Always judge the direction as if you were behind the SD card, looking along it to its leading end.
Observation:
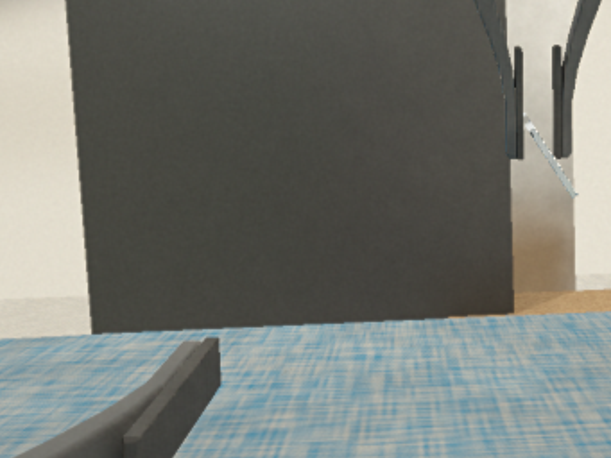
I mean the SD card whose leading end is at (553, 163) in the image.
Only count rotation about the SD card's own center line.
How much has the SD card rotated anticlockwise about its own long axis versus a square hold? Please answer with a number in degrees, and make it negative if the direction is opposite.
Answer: -32
